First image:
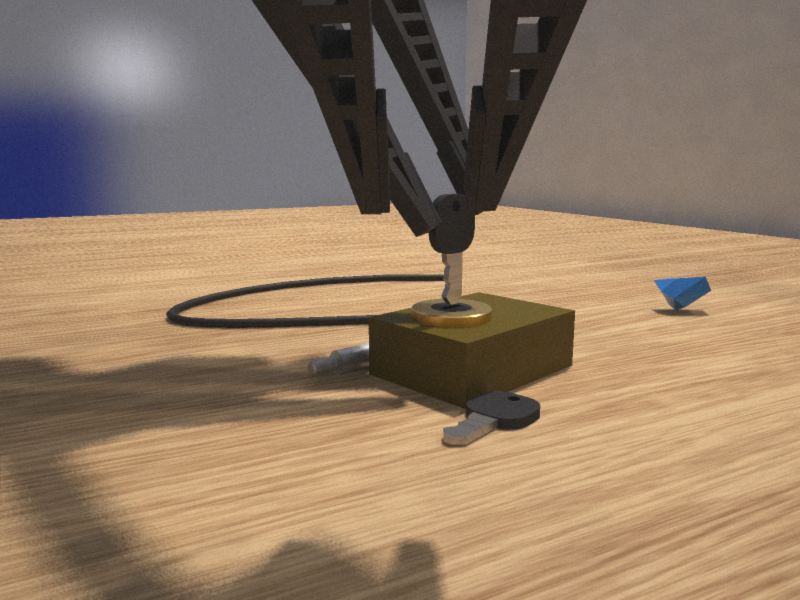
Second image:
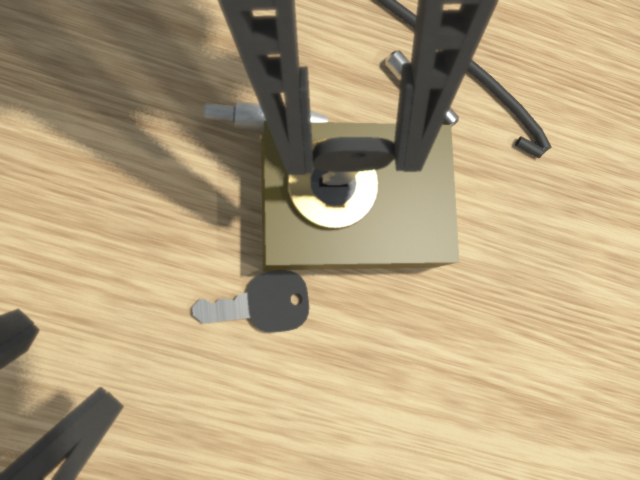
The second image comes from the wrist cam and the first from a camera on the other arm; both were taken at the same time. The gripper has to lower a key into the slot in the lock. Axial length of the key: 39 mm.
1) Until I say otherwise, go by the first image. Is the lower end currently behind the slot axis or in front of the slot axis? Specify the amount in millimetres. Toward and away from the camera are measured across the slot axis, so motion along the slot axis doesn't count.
0 mm
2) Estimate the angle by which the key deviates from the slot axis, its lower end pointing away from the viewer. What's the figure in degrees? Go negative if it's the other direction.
0
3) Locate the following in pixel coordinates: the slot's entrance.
(451, 306)
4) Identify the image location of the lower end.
(451, 303)
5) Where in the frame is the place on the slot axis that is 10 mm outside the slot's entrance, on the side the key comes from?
(451, 279)
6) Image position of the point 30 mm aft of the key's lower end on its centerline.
(452, 219)
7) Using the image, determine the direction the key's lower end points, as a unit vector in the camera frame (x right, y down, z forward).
[0.01, 0.98, 0.20]
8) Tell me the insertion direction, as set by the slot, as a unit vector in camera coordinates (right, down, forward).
[0.00, 0.98, 0.20]
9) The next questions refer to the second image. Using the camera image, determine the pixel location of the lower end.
(334, 181)
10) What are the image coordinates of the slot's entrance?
(333, 182)
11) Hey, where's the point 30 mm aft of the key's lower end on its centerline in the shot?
(353, 154)
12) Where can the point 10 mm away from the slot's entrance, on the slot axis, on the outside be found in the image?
(339, 174)
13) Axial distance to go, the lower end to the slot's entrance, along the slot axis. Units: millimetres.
1 mm
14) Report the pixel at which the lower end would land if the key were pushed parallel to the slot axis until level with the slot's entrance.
(333, 182)
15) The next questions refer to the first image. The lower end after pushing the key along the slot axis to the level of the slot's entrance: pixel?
(451, 306)
